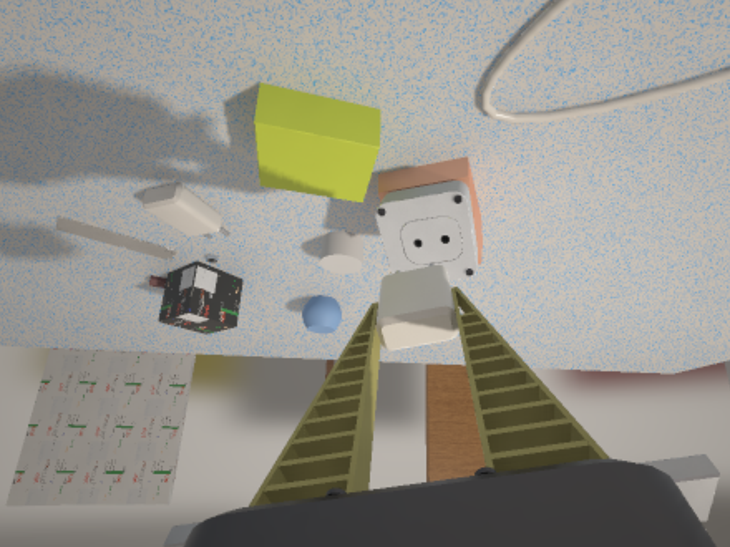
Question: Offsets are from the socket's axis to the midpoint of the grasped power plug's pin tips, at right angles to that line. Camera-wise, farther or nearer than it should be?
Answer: Nearer
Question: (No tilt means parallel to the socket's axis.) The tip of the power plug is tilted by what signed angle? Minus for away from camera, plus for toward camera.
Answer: -6°
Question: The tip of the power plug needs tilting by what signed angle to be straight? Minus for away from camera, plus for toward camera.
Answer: +6°
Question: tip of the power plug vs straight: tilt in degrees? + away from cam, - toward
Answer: +6°
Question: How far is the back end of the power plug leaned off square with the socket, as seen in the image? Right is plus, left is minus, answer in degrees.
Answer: 9°
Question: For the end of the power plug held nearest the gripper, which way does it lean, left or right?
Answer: right
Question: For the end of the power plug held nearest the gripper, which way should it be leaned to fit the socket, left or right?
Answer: left
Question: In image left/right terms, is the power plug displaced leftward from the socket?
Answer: Yes
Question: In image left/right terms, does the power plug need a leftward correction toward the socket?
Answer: No
